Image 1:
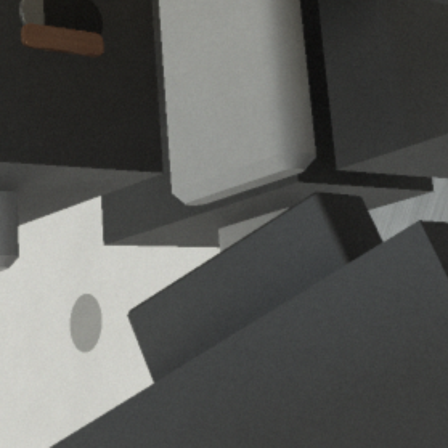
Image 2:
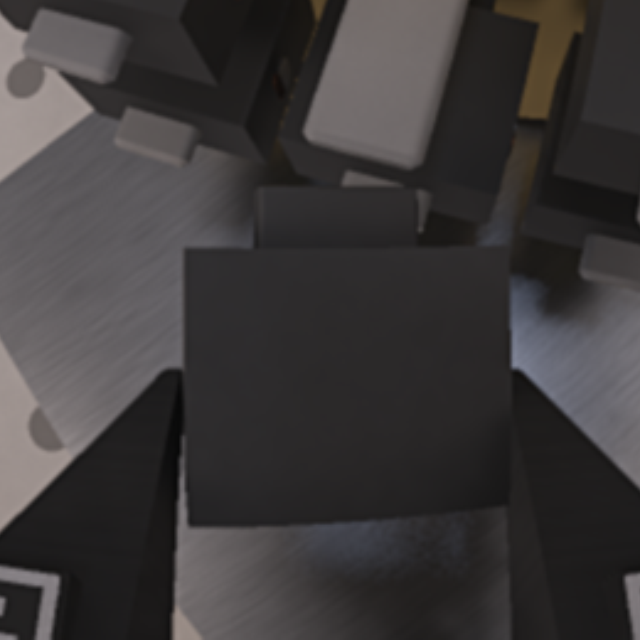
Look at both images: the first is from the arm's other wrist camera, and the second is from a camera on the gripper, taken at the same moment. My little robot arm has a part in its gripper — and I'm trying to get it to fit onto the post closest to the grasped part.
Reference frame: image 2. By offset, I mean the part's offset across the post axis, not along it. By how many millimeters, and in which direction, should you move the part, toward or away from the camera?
1.7 mm toward the camera

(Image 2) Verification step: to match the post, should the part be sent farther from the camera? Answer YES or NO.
NO

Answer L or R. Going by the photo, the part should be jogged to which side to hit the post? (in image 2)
R

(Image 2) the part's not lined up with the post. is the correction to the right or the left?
to the right

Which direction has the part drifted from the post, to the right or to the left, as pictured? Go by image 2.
It has drifted to the left.

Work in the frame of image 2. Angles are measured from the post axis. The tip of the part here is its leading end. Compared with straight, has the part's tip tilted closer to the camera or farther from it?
Closer to the camera.

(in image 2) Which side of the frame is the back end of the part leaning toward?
Right

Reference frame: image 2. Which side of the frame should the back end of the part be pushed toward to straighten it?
Left
